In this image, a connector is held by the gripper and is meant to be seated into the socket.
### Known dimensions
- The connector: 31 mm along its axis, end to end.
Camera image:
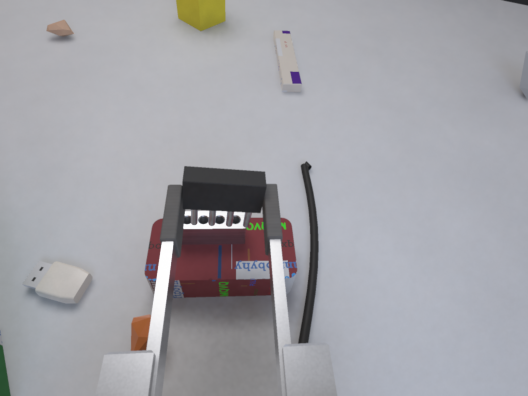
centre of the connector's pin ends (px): (220, 223)
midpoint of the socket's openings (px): (211, 219)
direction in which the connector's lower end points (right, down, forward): [-0.15, 0.67, 0.73]
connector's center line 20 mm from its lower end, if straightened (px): (219, 197)
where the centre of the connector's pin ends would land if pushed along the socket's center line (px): (221, 236)

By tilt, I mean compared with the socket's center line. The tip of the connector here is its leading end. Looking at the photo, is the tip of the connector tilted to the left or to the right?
To the left.

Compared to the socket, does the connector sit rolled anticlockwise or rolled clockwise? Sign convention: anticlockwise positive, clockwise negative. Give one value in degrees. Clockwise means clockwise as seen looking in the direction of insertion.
0

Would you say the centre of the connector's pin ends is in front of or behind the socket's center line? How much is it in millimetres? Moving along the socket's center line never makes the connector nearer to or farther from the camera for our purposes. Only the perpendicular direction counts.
in front, 10.1 mm

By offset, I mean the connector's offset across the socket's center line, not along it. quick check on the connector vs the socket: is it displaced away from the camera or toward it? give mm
toward the camera, 10.1 mm

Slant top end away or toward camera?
toward
